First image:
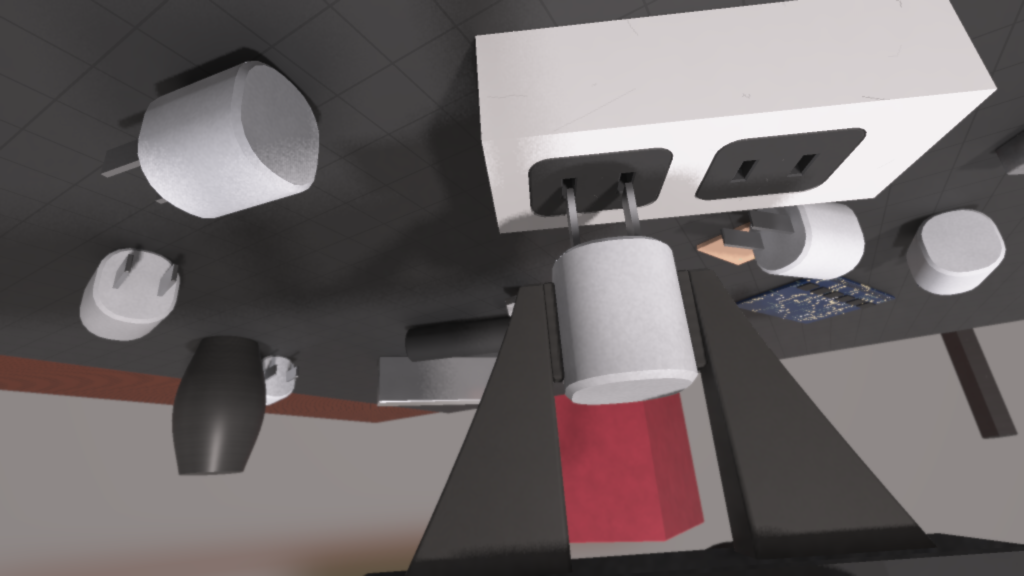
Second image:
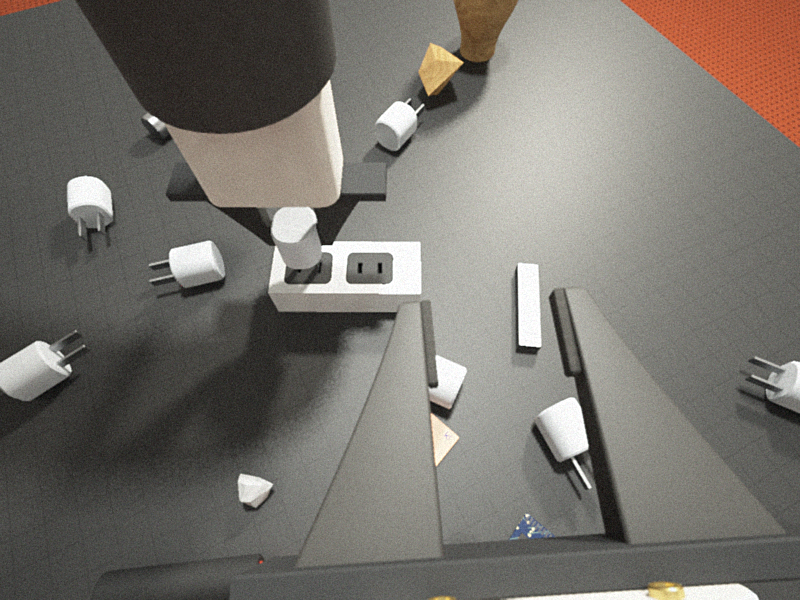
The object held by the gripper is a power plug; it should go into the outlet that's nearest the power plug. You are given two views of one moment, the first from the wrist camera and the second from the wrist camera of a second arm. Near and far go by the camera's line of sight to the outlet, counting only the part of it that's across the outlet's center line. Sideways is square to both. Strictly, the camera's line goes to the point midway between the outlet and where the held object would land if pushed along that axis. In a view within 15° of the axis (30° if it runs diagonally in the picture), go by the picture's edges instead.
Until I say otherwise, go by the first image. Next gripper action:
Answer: It's lined up and straight, so guide it straight in.
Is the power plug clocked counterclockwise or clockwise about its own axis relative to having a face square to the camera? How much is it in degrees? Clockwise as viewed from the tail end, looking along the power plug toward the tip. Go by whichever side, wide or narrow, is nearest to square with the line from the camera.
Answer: Clockwise, 9.6 deg
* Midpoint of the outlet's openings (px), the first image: (596, 185)
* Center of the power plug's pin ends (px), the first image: (597, 192)
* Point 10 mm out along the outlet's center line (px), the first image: (603, 225)
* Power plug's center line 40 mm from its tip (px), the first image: (625, 369)
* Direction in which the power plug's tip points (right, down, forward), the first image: [-0.07, -0.92, 0.38]
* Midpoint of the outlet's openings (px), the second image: (308, 267)
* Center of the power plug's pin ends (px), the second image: (308, 266)
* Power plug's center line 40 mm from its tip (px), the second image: (294, 228)
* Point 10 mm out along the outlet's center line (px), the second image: (305, 259)
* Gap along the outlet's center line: 1.7 mm
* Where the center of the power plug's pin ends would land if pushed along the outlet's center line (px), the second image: (308, 267)
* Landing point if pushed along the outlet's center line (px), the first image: (596, 185)
